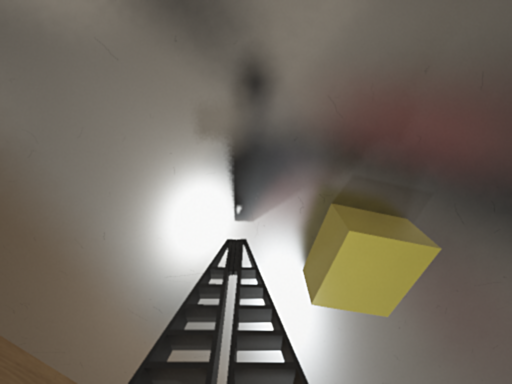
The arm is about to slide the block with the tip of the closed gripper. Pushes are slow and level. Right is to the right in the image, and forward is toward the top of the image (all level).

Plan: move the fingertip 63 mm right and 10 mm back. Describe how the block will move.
It slides along with almost no turn.

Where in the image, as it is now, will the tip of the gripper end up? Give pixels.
(339, 253)
